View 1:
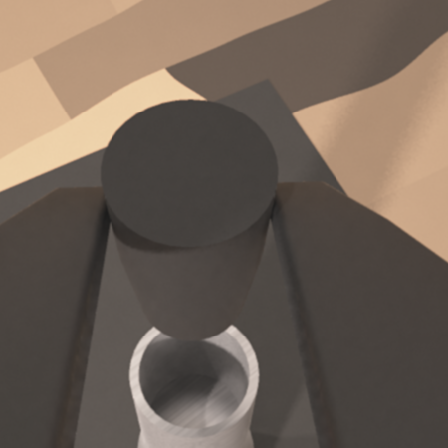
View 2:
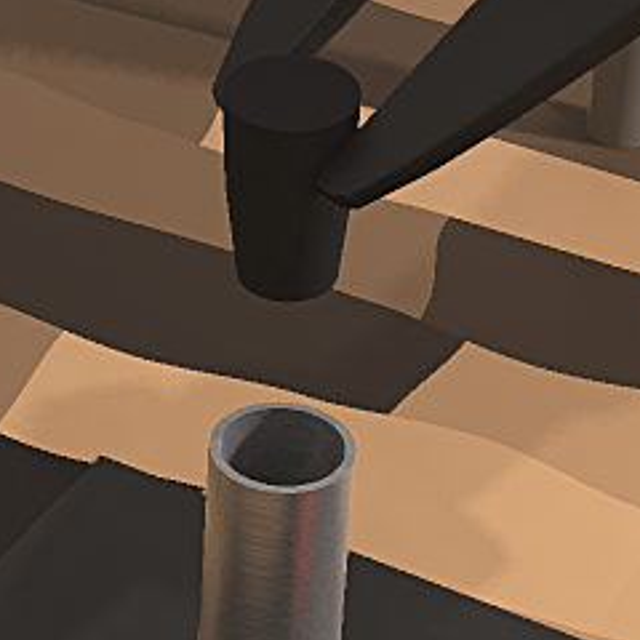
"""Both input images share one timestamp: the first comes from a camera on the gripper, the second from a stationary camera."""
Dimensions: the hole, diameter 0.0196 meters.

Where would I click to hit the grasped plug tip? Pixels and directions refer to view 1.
(192, 291)
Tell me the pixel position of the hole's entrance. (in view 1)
(194, 373)
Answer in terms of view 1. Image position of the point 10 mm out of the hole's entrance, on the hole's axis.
(193, 354)
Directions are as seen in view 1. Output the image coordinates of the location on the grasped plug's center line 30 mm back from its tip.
(189, 176)
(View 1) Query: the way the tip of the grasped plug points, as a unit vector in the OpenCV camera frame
[0.02, 0.52, 0.86]
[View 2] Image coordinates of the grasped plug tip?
(287, 271)
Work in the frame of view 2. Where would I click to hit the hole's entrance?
(282, 446)
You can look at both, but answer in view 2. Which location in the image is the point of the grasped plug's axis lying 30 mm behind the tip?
(291, 101)
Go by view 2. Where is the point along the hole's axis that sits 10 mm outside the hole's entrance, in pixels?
(285, 395)
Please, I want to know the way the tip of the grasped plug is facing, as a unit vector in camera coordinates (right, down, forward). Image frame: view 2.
[-0.04, 0.77, 0.64]
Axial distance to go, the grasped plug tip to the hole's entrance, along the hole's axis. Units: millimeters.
33 mm
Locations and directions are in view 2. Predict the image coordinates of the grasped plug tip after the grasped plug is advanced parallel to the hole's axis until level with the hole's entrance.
(275, 449)
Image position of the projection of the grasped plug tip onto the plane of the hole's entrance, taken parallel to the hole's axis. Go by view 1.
(193, 366)
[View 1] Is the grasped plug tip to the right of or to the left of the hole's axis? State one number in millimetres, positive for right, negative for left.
0
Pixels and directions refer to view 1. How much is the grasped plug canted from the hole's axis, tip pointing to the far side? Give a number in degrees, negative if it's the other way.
-2
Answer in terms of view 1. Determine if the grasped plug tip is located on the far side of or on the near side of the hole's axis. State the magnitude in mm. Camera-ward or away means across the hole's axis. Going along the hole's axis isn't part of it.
Far side, 1 mm
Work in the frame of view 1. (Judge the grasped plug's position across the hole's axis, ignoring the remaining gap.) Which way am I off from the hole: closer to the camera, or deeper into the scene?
Deeper into the scene.
